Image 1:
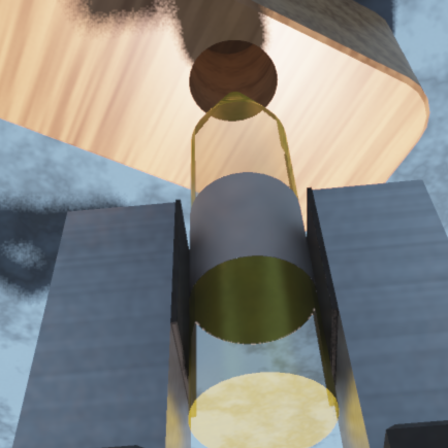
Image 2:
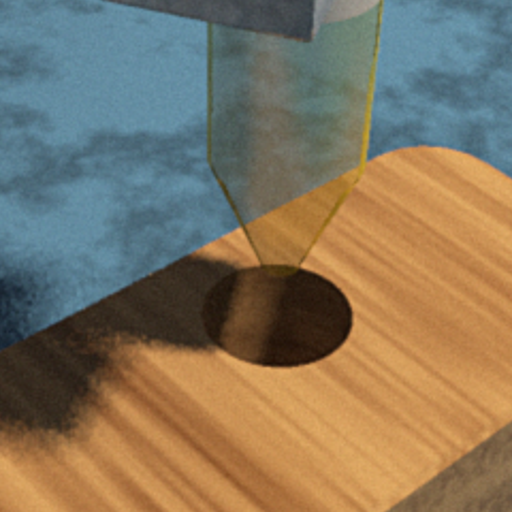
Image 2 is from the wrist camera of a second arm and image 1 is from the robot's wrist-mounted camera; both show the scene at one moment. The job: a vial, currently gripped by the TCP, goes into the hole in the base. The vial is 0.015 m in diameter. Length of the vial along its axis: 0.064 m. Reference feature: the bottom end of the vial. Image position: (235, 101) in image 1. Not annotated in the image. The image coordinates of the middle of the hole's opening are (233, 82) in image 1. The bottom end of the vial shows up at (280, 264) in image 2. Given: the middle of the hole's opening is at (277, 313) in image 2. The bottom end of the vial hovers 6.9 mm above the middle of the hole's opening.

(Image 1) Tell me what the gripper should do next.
It's lined up and straight, so push it straight in.
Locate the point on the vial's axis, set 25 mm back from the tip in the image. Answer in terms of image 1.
(242, 188)
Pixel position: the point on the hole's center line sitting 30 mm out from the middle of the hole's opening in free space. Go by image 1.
(242, 180)
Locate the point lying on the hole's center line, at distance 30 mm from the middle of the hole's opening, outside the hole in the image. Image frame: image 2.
(291, 66)
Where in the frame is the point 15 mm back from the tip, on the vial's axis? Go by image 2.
(287, 142)
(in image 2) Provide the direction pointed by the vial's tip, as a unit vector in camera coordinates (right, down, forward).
[-0.07, 0.71, 0.70]
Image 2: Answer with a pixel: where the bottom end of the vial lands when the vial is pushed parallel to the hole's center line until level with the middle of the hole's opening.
(277, 314)
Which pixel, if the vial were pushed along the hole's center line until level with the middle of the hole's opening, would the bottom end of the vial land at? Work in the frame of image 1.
(233, 82)
